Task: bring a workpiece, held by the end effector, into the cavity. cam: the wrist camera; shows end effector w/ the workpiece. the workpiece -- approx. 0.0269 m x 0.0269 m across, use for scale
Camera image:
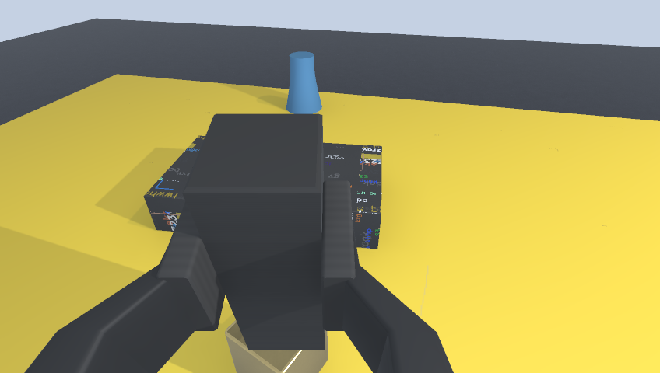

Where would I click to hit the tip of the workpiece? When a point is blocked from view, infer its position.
(289, 314)

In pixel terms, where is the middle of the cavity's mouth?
(277, 323)

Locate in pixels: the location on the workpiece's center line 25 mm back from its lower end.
(283, 280)

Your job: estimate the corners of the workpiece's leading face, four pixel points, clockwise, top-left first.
(261, 284), (323, 284), (322, 347), (252, 347)

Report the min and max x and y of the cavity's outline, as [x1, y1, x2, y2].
[226, 284, 325, 371]

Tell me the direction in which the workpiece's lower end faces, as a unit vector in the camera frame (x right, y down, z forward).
[0.00, 0.71, 0.71]

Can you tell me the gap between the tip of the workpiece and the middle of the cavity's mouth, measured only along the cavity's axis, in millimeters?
10.5 mm

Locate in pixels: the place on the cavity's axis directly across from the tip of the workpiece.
(274, 307)

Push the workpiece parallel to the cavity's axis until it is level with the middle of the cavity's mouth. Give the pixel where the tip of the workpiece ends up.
(291, 330)

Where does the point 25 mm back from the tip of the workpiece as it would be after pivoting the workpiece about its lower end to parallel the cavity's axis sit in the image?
(284, 269)

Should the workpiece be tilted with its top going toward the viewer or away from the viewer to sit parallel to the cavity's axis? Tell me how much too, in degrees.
Away, 10°

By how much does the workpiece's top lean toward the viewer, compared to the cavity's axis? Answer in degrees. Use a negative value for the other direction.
10

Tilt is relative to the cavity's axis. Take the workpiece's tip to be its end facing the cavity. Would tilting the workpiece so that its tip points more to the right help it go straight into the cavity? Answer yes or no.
no

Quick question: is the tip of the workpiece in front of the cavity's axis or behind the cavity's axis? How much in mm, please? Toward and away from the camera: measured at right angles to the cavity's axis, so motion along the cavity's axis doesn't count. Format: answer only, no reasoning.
In front, 4.4 mm

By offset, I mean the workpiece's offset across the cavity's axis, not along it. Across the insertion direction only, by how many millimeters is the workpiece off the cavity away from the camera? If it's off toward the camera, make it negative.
-4.4 mm

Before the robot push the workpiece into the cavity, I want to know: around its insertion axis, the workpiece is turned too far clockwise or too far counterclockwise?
Too far counterclockwise

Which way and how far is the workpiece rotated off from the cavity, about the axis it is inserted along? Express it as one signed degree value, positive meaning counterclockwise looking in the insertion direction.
+34°
